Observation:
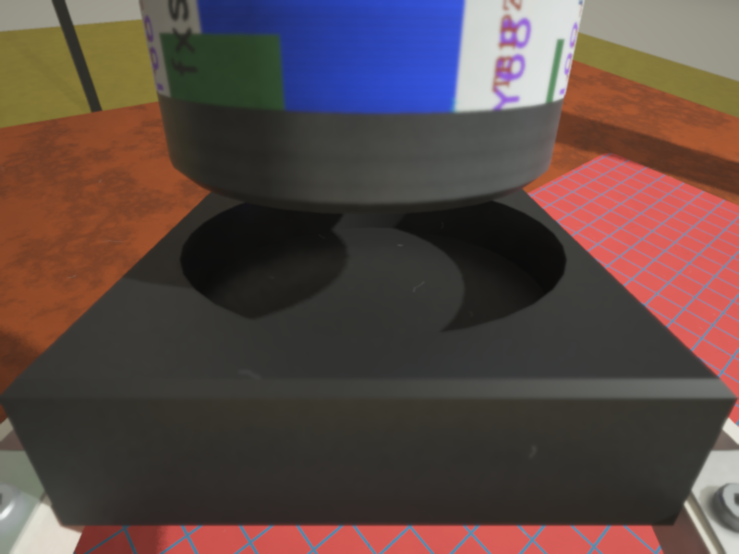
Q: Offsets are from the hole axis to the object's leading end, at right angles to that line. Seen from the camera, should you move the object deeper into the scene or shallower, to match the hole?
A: Shallower
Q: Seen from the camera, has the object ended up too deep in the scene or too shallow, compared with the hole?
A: Too deep
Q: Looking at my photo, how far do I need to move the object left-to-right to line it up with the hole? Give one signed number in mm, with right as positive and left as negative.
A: +2.0 mm
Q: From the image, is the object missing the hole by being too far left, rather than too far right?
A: Yes
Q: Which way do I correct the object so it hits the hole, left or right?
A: right
